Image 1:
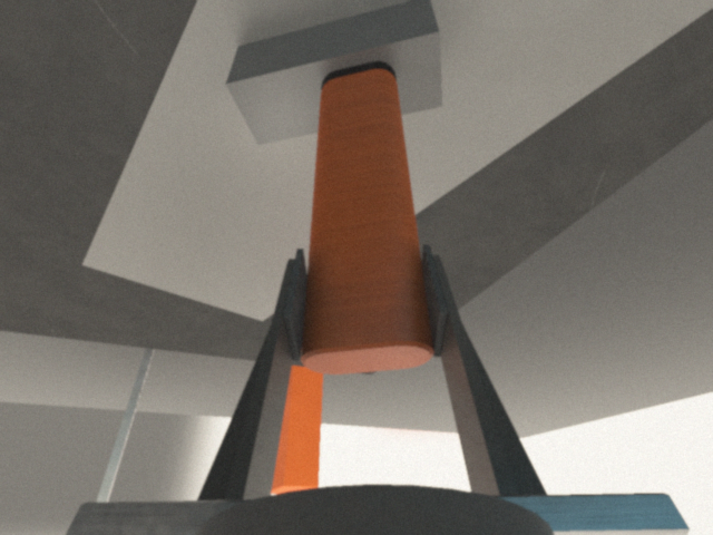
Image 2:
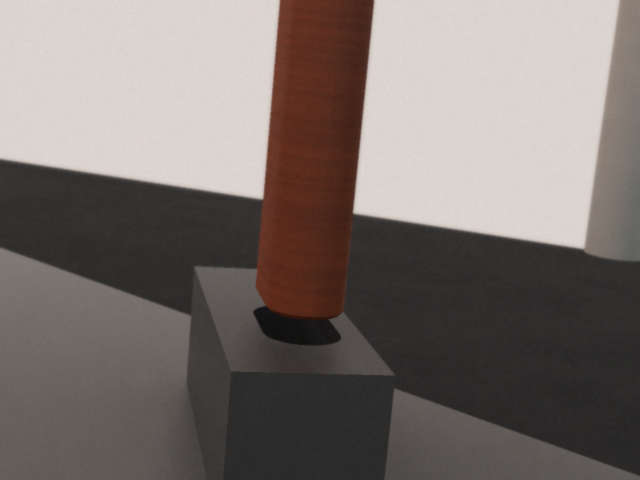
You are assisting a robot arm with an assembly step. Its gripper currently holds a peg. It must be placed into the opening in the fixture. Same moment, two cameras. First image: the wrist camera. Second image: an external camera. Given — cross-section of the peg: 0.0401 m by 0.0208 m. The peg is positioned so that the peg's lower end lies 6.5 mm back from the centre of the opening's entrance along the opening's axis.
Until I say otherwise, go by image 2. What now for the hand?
It's lined up and straight, so push it straight in.
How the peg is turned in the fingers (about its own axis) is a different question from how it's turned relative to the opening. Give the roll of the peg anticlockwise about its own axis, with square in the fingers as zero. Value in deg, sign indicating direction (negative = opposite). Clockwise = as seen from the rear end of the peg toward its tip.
11.0
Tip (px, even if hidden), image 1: (358, 92)
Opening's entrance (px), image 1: (358, 85)
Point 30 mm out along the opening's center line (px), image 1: (359, 119)
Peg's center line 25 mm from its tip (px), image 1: (359, 121)
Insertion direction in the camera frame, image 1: [-0.01, -0.83, 0.56]
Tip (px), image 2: (297, 301)
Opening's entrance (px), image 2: (295, 324)
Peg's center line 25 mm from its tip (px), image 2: (305, 211)
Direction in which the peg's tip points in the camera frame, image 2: [-0.09, 0.98, 0.18]
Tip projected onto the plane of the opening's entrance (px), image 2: (295, 324)
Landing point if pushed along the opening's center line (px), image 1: (358, 85)
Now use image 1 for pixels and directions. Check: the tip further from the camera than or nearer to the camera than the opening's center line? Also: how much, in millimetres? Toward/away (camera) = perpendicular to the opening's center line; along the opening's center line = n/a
0.0 mm
